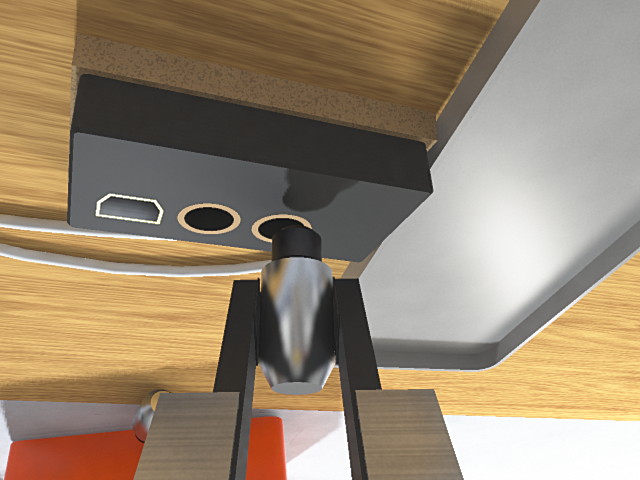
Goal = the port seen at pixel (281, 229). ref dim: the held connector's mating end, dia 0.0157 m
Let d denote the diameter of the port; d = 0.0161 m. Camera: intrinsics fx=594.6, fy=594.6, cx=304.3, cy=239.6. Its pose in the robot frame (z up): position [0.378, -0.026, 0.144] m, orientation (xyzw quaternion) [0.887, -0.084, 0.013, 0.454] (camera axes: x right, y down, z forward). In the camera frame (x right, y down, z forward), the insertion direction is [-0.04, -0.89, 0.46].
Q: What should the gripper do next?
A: Swing the held connector's rear end 2° right, pivoting on its tip. Move the held connector 4.9 mm left and 9.3 mm farther from the camera. Then guide it straight in.
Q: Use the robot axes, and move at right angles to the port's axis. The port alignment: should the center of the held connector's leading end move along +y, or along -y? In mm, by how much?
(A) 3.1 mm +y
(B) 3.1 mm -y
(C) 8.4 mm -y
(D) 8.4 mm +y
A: C
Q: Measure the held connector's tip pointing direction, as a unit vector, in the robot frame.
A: [0.11, 0.13, -0.99]
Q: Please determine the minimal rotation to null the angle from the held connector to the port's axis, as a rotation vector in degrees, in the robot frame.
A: [1, 2, 0]
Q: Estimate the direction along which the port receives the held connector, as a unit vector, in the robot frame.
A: [0.08, 0.14, -0.99]
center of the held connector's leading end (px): (296, 233)
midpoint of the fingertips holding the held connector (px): (296, 301)
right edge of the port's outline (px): (305, 228)
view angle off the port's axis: 62°
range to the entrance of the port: 20.2 cm
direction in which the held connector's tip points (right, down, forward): [-0.01, -0.88, 0.47]
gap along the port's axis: 6.7 mm
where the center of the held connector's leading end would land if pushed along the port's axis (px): (295, 215)
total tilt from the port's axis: 2°
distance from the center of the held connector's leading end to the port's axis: 10.5 mm
